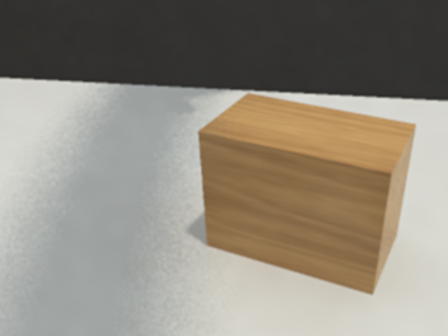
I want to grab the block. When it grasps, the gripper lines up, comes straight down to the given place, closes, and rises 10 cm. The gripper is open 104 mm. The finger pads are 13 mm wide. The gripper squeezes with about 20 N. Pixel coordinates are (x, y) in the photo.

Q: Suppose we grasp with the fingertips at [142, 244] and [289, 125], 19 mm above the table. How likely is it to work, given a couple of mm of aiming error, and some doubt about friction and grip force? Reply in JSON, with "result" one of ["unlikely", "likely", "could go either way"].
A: {"result": "could go either way"}
